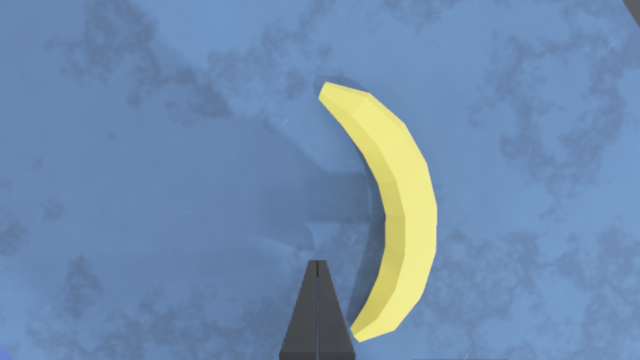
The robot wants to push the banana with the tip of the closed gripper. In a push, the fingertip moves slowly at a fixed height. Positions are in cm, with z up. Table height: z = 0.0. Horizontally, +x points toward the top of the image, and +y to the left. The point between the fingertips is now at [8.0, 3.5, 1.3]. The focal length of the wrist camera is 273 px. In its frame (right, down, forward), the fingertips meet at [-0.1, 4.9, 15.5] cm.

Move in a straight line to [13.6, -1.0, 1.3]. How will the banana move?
It slides, and turns clockwise by about 10° (seen from above).
